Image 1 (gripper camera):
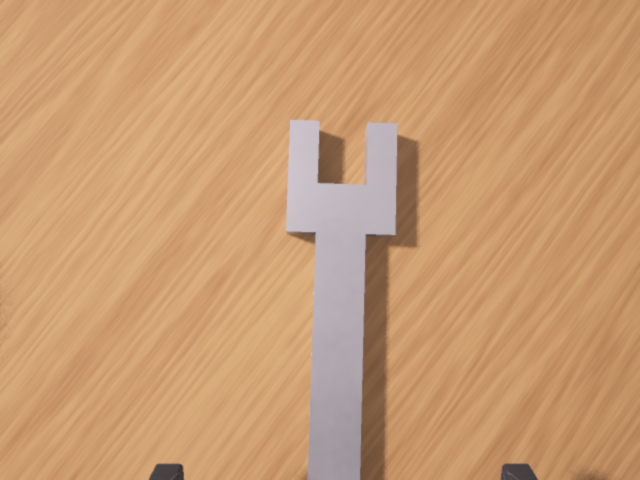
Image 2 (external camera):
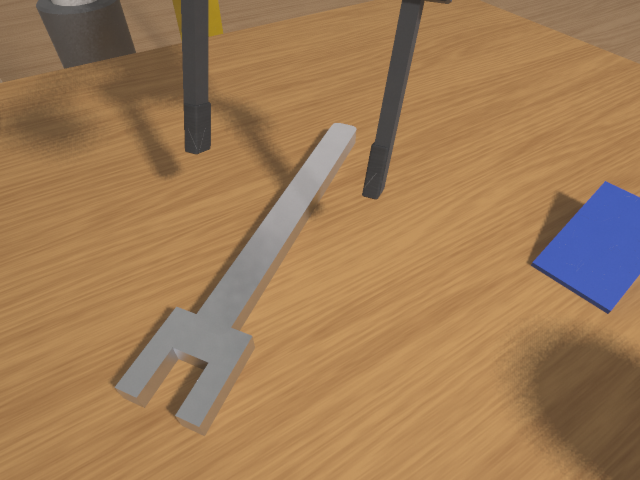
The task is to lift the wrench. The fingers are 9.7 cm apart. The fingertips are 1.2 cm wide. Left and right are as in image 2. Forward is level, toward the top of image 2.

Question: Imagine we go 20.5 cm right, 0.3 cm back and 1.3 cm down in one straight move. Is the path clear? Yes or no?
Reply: Yes
